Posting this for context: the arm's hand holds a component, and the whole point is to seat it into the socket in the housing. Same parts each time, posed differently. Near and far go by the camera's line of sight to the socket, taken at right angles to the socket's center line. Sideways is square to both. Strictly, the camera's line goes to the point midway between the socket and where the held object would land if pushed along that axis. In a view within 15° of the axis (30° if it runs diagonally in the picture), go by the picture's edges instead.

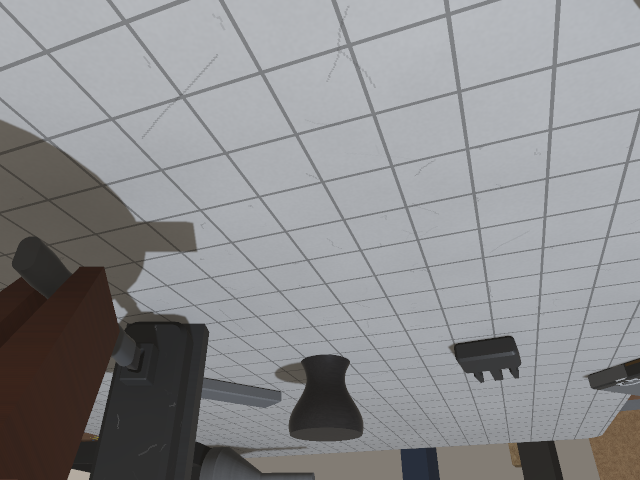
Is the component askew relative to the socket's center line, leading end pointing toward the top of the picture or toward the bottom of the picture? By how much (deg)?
0°
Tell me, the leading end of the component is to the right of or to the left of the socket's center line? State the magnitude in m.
0.0002 m left
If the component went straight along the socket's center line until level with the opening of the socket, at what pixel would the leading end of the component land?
[135, 360]
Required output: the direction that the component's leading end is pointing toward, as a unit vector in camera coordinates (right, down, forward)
[0.00, 0.53, 0.85]

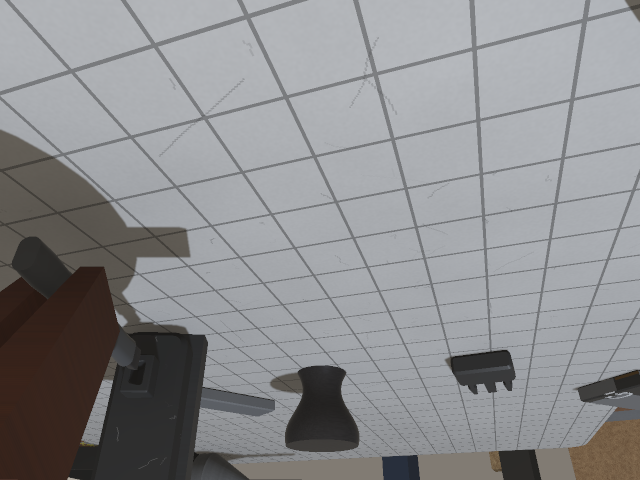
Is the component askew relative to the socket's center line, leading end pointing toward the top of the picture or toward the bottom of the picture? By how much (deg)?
0°
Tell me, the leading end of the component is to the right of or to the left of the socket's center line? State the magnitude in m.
0.0010 m left
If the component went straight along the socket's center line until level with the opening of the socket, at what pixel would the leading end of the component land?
[135, 361]
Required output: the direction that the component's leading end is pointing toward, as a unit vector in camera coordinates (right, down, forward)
[0.00, 0.53, 0.85]

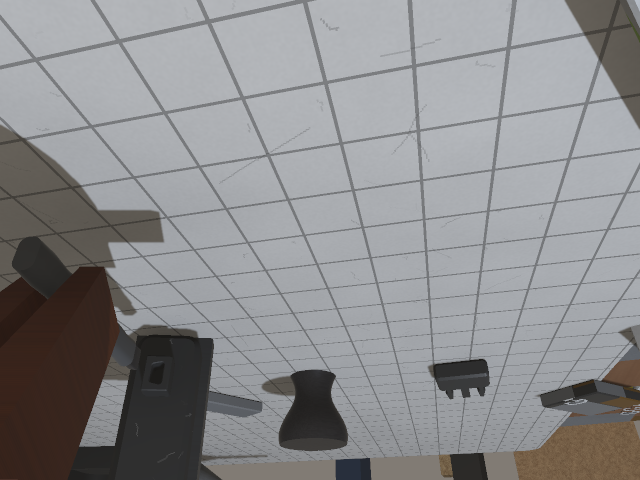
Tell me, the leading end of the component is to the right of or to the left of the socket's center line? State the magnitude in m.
0.0037 m left
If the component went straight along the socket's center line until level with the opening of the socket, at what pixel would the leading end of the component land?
[141, 372]
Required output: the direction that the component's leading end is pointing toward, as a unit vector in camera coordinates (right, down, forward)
[0.00, 0.53, 0.85]

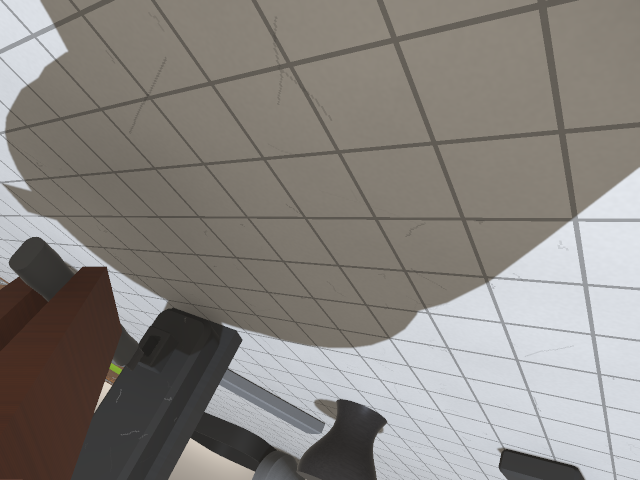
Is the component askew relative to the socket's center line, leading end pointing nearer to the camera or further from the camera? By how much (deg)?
9° further
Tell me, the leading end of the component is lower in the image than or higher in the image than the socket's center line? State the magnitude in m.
0.0058 m lower
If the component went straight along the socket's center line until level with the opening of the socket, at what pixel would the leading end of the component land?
[137, 362]
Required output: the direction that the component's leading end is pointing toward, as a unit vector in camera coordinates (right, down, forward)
[0.00, 0.53, 0.85]

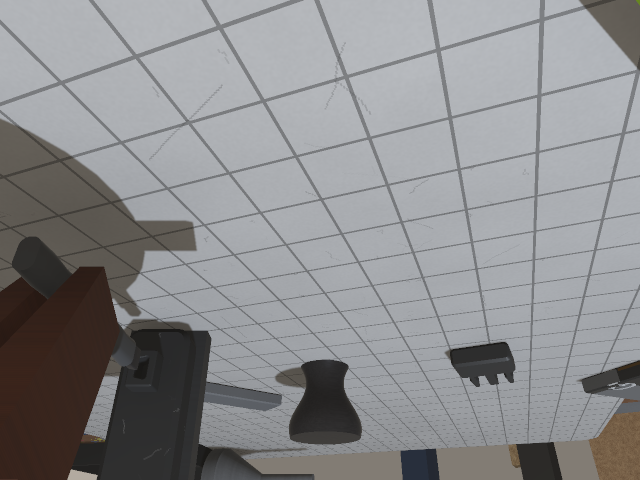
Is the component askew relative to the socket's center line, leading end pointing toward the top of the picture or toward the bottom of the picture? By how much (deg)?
0°
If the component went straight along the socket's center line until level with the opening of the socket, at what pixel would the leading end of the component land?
[141, 366]
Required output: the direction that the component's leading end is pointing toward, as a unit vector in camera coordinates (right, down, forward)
[0.00, 0.53, 0.85]

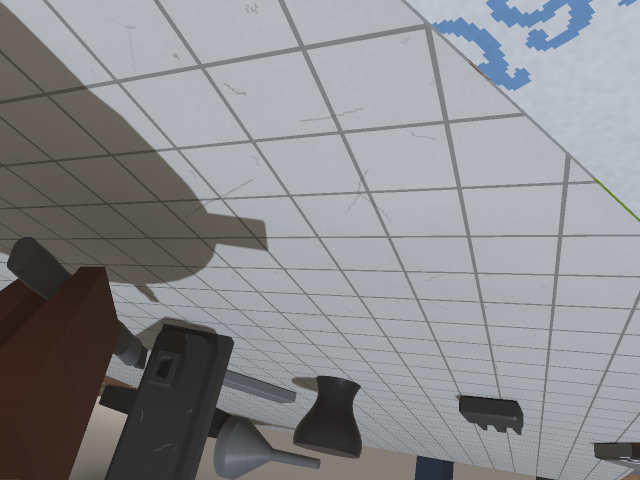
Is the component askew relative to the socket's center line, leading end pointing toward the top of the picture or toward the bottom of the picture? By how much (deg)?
4° down
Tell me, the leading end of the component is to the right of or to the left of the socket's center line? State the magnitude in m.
0.0003 m left
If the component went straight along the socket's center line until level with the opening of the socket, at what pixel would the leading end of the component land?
[161, 374]
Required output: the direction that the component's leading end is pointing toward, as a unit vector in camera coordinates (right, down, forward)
[0.05, 0.53, 0.85]

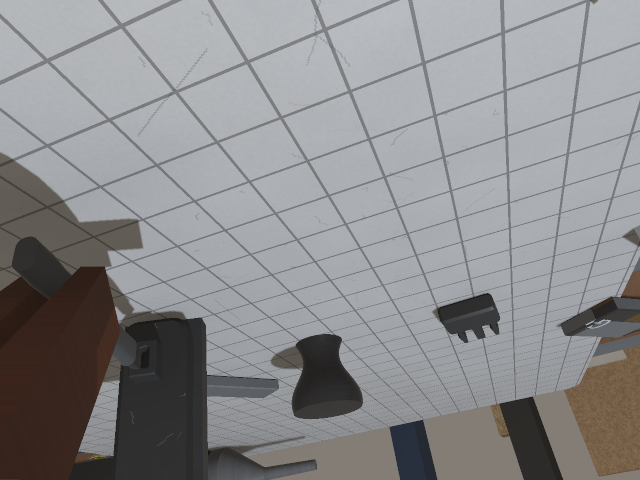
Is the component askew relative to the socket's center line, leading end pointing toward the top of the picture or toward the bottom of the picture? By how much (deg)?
0°
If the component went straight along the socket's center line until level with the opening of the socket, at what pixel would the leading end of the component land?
[141, 365]
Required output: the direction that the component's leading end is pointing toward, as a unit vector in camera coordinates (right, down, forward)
[0.01, 0.53, 0.85]

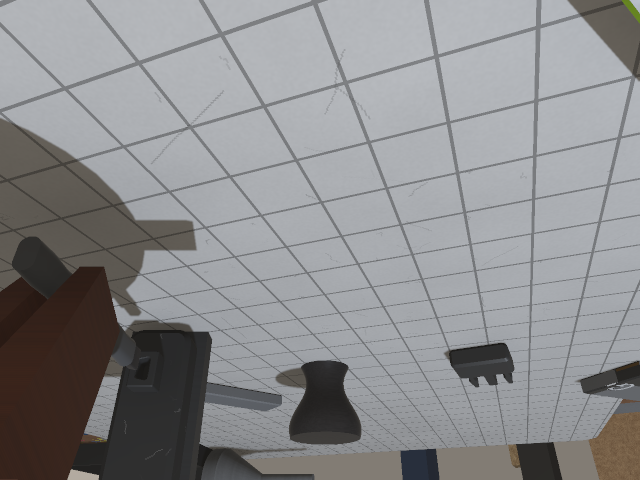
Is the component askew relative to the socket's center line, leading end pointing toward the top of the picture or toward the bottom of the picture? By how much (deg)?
0°
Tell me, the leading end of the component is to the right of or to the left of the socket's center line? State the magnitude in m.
0.0000 m
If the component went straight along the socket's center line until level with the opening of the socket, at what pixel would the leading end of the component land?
[142, 368]
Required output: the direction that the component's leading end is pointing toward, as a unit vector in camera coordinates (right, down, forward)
[0.00, 0.53, 0.85]
